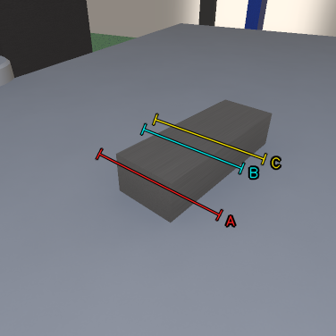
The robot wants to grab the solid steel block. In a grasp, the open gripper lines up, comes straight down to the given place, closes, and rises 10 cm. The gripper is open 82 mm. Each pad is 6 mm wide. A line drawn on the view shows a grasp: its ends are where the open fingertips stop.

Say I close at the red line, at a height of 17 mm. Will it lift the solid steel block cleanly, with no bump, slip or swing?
No.
